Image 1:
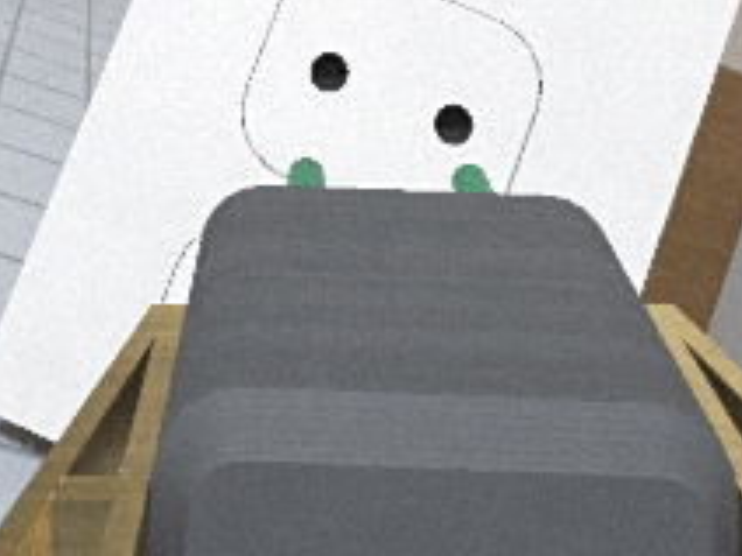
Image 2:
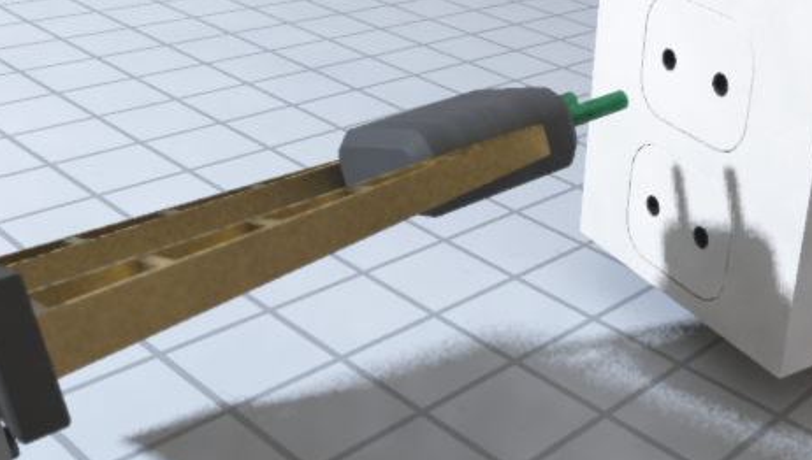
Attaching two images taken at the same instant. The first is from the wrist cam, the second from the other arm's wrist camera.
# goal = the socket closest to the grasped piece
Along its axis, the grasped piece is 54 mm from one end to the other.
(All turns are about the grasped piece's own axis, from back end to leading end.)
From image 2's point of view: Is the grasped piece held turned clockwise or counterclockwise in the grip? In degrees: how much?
Clockwise, 2°

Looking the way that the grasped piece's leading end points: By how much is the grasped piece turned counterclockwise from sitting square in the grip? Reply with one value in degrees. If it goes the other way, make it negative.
-2
